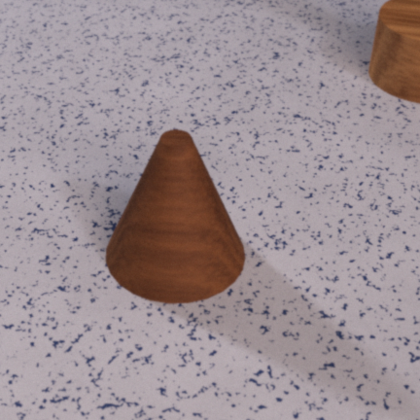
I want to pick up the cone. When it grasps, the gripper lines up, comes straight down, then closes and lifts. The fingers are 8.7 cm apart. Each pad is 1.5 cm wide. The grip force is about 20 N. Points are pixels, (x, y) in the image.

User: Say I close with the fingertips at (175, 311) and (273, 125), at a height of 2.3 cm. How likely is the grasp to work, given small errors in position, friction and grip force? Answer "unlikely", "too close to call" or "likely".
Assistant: unlikely
